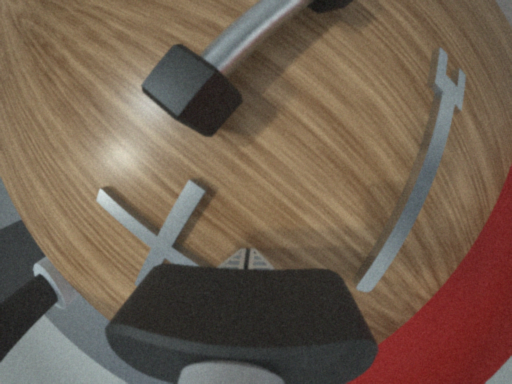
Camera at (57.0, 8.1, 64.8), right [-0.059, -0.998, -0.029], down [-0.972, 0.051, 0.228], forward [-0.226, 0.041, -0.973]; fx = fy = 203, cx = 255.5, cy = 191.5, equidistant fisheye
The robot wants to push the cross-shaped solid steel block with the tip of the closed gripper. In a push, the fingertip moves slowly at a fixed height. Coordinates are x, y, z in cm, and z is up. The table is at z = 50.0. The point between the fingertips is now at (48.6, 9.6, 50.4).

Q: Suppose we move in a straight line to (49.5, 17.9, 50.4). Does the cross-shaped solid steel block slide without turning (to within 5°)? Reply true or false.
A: true
